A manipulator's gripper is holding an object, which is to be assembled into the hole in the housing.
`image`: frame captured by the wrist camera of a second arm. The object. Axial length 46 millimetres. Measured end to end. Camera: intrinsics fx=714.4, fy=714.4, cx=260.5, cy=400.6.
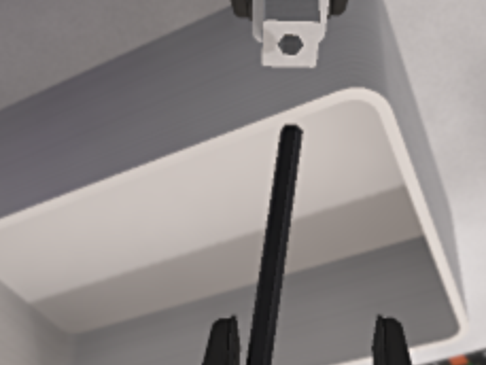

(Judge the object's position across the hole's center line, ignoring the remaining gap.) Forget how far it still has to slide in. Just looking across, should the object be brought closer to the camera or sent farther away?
closer

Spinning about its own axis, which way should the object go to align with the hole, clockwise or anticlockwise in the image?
It should go clockwise.

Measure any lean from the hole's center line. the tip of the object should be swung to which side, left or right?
left

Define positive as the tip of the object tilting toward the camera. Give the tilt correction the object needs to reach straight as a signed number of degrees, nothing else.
-8

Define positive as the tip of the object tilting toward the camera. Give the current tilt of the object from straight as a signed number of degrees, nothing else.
8

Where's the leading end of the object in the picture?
[291, 129]

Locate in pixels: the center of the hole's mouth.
[290, 44]

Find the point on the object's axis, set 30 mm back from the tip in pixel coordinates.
[263, 329]

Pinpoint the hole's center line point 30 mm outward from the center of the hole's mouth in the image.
[293, 218]

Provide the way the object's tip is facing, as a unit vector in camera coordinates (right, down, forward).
[0.13, -0.95, 0.29]

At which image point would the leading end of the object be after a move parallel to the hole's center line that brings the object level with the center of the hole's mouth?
[291, 75]
